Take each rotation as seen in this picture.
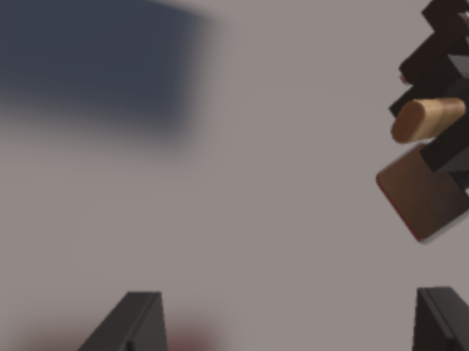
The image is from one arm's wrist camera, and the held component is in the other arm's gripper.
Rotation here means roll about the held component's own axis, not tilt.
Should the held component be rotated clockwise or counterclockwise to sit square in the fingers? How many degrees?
17° clockwise
